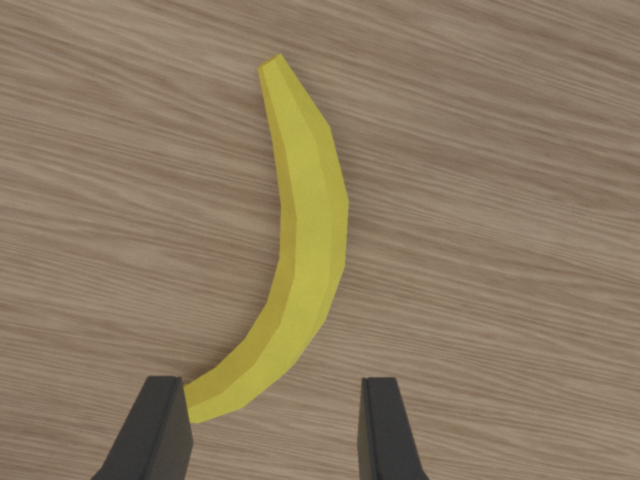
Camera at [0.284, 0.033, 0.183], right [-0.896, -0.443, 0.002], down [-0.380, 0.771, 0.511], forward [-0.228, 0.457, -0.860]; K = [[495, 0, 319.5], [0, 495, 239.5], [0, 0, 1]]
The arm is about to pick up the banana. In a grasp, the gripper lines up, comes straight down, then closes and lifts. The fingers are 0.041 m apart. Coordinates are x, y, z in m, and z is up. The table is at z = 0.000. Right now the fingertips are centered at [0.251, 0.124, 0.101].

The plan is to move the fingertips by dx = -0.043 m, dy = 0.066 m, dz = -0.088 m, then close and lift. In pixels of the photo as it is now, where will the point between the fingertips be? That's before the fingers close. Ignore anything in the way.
[314, 373]

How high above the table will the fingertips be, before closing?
0.013 m

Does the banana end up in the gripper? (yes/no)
no
